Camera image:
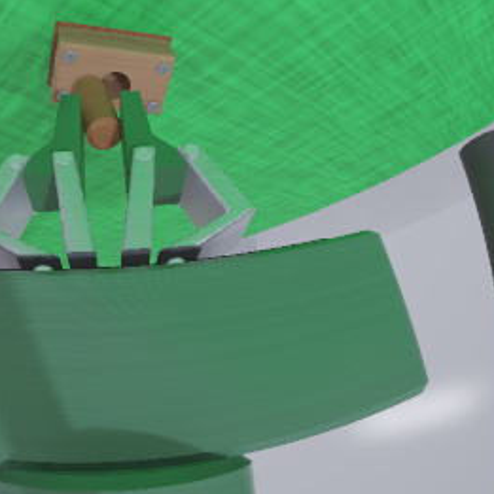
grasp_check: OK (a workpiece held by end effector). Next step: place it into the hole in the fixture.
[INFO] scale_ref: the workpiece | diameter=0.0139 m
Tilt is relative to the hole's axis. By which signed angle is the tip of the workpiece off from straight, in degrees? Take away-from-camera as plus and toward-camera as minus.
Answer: +3°

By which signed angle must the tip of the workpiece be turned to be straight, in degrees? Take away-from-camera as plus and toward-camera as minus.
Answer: -3°

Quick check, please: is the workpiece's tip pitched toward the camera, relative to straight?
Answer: No

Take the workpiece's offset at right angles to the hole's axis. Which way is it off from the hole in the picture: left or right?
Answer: Left

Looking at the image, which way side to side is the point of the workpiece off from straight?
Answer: Left

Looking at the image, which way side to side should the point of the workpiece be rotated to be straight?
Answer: Right
